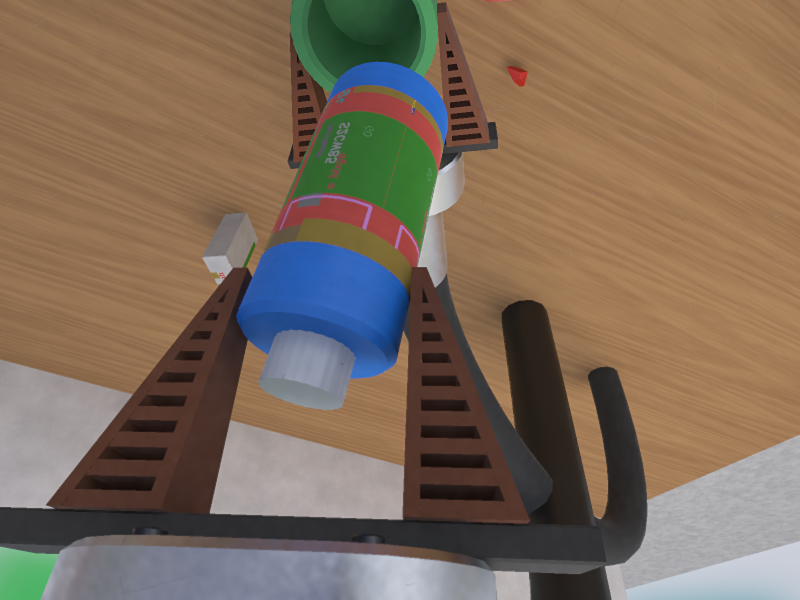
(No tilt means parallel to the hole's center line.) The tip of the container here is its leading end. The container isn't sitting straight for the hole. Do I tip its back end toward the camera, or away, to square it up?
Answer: Toward
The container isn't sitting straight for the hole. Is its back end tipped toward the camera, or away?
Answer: Away
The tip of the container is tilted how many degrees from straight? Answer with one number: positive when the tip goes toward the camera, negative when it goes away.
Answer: +8°
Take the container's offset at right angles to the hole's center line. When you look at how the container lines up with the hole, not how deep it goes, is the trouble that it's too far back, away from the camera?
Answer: Yes
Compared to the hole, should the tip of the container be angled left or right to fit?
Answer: Left.
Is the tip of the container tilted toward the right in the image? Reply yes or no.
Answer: yes
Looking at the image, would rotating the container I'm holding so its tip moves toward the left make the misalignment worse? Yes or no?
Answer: No
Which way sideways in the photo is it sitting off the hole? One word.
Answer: right
